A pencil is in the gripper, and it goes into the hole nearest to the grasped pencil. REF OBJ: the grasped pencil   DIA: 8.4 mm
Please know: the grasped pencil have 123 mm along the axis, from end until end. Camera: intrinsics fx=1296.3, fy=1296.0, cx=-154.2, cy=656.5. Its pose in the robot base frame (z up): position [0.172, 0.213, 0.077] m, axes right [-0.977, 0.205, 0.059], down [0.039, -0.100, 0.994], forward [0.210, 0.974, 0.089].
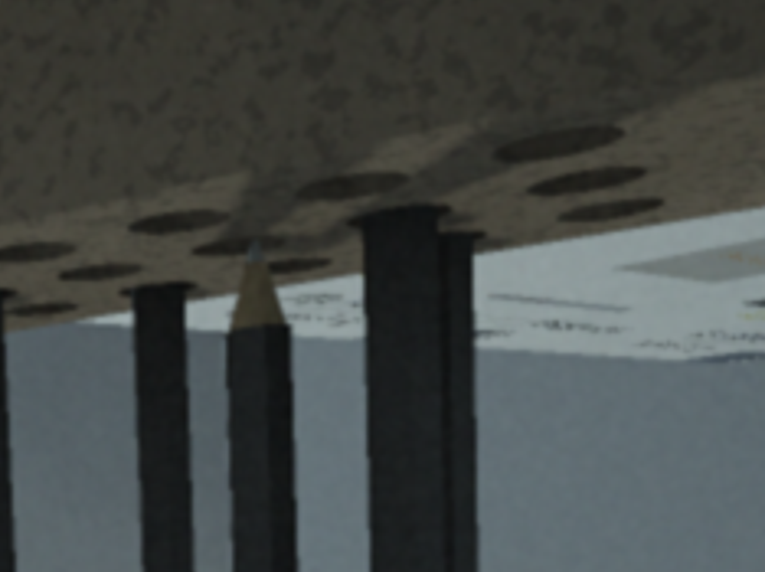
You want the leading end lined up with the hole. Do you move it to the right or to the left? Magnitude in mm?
Left, 1.9 mm
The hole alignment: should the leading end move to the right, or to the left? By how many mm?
Left, 1.9 mm
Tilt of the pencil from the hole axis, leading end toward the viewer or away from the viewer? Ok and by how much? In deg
0°
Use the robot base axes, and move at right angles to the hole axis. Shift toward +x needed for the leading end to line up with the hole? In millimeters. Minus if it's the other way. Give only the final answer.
1.7
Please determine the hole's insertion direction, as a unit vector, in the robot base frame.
[0.00, 0.00, -1.00]
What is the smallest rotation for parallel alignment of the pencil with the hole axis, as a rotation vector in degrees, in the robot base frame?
[0, 0, 0]
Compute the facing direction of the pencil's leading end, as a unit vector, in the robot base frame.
[0.00, 0.00, -1.00]
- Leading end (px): [255, 241]
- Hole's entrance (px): [238, 246]
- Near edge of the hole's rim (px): [238, 237]
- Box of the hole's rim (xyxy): [191, 235, 286, 256]
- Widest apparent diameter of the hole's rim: 95 px
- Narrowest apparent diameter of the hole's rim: 18 px
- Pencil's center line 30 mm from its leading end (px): [262, 487]
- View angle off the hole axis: 79°
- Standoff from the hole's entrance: 0.2 mm
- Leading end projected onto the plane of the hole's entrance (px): [255, 240]
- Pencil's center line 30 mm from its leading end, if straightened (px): [262, 487]
